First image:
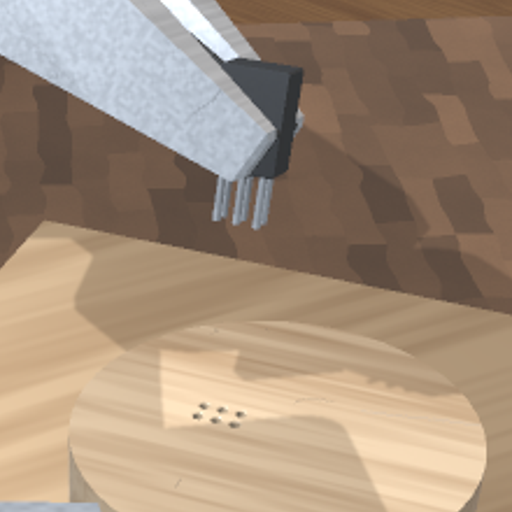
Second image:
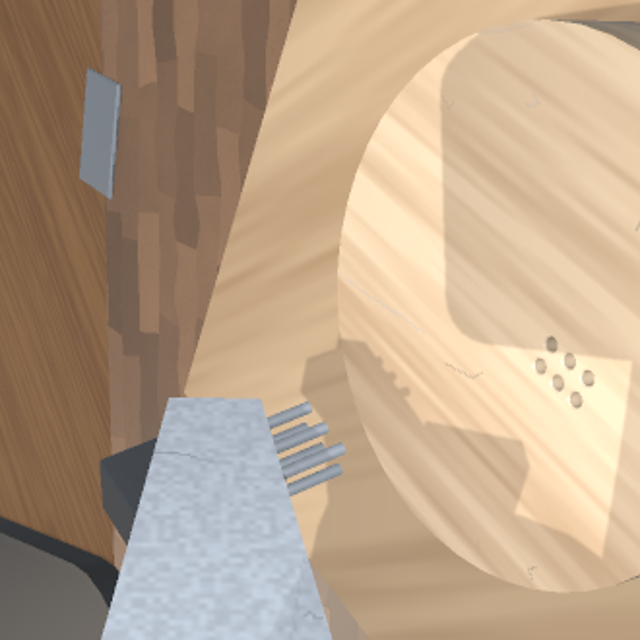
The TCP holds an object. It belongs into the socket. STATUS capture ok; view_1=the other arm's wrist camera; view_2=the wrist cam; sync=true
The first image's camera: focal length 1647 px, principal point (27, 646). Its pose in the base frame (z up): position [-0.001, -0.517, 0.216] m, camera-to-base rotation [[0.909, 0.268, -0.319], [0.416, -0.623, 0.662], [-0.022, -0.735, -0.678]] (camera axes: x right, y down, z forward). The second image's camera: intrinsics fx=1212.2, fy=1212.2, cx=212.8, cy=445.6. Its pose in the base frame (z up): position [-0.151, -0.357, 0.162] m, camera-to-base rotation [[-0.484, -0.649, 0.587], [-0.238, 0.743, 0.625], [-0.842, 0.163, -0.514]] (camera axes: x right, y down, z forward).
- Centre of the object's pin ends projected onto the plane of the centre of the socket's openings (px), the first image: (226, 405)
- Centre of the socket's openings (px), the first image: (219, 414)
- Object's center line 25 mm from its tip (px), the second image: (125, 520)
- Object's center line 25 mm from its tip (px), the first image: (262, 66)
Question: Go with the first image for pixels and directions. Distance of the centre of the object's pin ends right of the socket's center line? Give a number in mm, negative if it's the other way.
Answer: 1
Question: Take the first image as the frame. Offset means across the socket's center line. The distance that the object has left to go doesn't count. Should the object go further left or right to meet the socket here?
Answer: left
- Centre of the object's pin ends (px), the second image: (324, 437)
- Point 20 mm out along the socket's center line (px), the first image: (226, 318)
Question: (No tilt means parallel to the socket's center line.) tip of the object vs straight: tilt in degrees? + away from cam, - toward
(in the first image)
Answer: -14.7°
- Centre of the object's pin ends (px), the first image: (239, 222)
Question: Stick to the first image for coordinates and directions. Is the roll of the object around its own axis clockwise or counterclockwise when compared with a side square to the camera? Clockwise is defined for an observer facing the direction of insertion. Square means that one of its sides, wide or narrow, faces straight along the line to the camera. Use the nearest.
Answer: Clockwise
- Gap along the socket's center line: 37 mm
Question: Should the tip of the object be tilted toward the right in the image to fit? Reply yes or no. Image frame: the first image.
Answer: yes
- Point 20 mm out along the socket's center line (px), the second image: (445, 394)
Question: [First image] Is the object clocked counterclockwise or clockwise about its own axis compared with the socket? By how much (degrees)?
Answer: Clockwise, 1.3 deg
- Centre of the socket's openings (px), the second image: (562, 372)
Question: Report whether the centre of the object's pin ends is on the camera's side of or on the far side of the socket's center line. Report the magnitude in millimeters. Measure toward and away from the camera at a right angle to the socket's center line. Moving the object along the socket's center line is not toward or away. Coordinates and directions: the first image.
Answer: Far side, 3 mm
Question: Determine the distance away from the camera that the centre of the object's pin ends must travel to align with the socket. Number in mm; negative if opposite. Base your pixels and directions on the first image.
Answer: -3
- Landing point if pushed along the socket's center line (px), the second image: (551, 392)
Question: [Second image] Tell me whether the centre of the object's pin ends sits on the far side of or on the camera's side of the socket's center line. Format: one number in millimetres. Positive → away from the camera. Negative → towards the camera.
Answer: 2
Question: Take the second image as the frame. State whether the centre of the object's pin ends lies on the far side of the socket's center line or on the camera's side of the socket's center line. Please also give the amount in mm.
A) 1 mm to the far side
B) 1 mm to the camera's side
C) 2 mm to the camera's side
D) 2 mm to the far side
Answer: D
